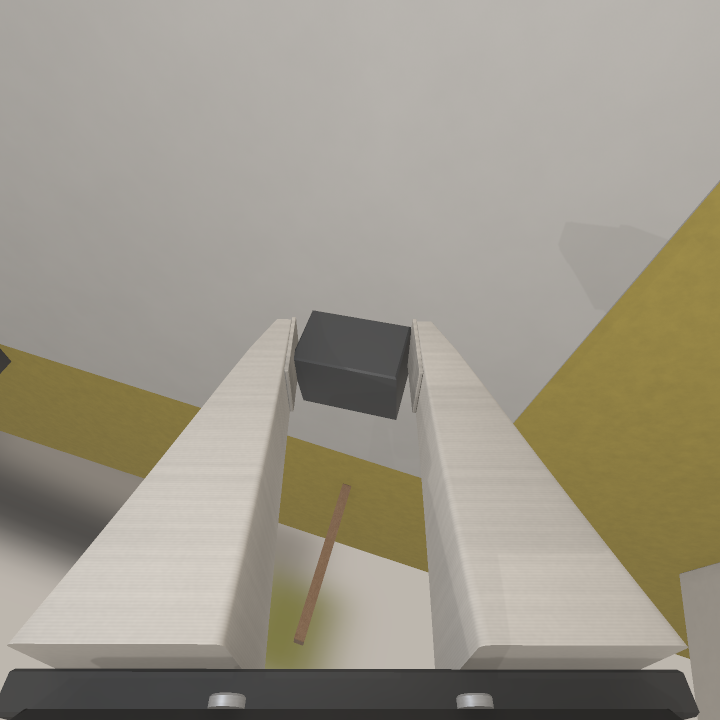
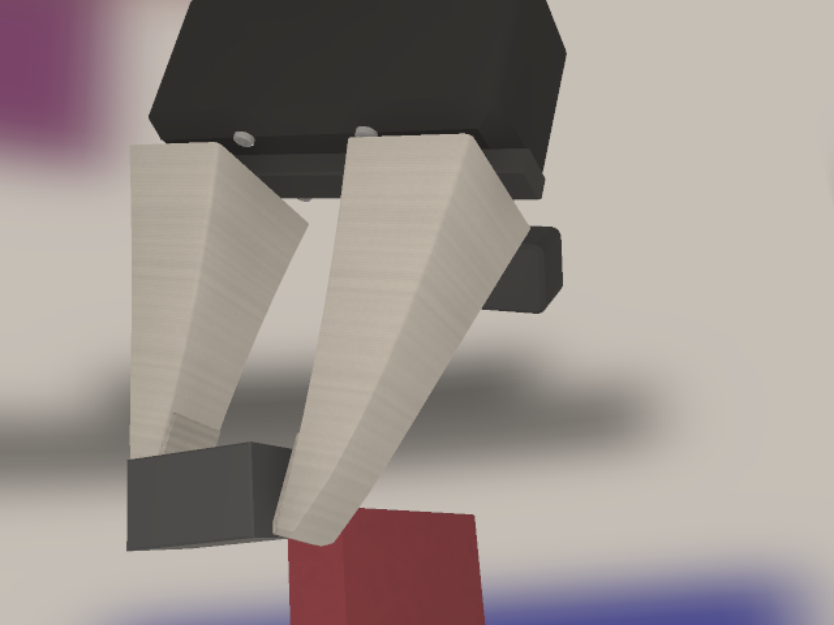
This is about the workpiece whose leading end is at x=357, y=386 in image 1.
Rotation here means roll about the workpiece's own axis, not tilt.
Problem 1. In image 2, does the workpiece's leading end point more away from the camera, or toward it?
toward
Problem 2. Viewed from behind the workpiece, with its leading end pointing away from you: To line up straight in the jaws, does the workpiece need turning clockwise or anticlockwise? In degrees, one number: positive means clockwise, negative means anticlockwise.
-16
